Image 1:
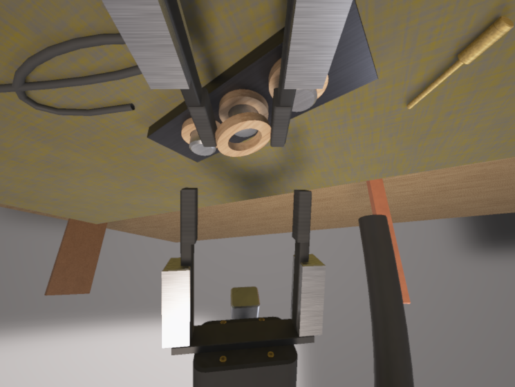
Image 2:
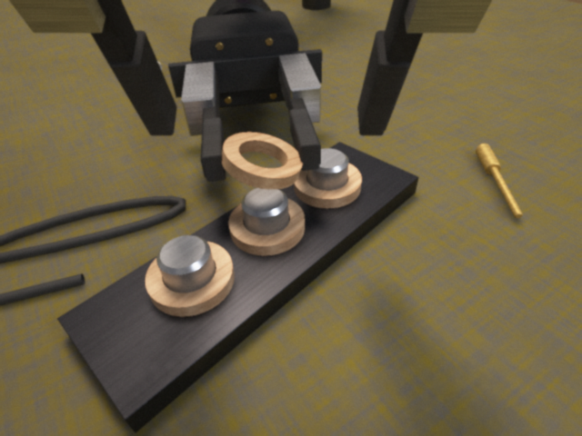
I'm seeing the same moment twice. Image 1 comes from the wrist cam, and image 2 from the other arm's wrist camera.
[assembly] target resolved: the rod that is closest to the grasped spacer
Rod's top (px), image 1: [243, 129]
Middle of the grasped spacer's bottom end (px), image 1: [242, 132]
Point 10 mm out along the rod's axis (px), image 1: [243, 139]
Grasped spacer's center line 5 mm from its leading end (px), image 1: [244, 137]
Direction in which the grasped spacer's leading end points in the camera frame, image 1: [-0.30, -0.89, 0.34]
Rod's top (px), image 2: [264, 198]
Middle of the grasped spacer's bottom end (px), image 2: [260, 165]
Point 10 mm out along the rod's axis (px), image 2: [262, 183]
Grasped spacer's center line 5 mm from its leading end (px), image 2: [262, 157]
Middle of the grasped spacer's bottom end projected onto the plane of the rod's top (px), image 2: [262, 184]
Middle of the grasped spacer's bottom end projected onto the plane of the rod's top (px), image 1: [242, 118]
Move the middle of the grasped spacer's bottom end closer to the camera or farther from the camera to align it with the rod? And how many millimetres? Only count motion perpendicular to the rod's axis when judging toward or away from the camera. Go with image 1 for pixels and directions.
12.3 mm farther
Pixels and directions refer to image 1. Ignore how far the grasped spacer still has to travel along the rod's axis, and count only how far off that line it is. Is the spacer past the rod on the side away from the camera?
No
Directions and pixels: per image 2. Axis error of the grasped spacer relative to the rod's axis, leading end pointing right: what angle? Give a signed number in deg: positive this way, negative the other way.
-17
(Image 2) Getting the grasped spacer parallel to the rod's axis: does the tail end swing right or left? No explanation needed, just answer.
Left
